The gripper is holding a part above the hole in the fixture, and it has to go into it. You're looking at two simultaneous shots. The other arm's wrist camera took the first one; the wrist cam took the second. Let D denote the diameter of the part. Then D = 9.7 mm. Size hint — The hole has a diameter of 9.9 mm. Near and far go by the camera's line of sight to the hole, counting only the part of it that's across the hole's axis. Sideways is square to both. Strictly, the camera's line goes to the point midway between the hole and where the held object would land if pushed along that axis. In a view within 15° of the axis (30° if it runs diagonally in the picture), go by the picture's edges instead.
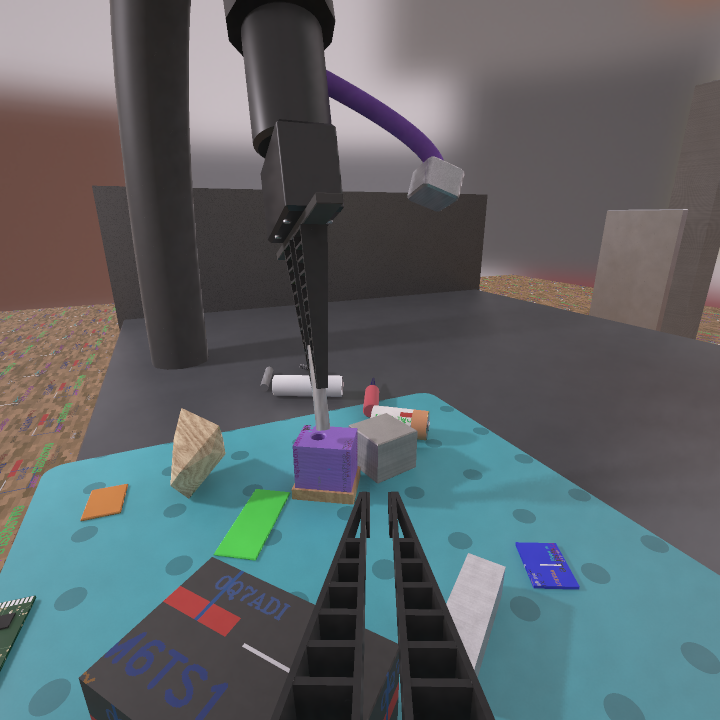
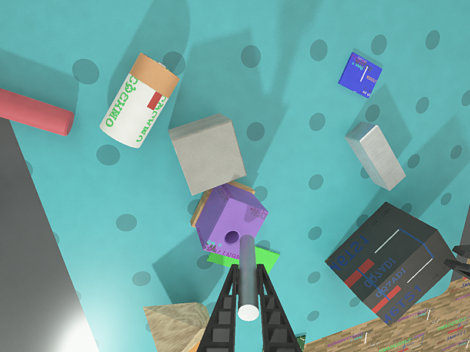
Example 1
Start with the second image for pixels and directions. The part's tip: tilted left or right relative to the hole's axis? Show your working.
Tip at (247, 240)
50 mm back along its center line: (248, 299)
If it were straight, that would be at (280, 296)
The difference has a component of 29.4 px left
At about 2.08 px/mm, that's 29.4 / 2.08 = 14.1 mm
Its tail end leans asin(14.1 / 50) = 16° that way, so its tip points right
So: Right
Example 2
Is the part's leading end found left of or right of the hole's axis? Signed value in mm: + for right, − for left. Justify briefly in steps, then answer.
Tip at (247, 240), hole at (232, 238)
Gap along the axis ≈ 8.8 mm
Pushed straight in, it lands at (242, 233)
Its miss has a component of 11.2 px right
Scale that way ≈ 1.49 px/mm
Offset = 11.2 / 1.49 = 7.5 mm
So: 7.5
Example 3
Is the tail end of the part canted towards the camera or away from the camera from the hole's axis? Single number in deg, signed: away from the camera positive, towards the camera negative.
-8
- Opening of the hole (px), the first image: (318, 436)
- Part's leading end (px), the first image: (323, 429)
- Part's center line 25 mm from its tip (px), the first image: (319, 393)
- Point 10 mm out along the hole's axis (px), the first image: (317, 423)
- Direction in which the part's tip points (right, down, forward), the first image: [0.10, 0.99, 0.02]
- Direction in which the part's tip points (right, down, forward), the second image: [0.03, -0.34, 0.94]
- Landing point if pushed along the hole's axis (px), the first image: (323, 440)
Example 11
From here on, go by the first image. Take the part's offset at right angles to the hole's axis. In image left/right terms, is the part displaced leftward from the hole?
No
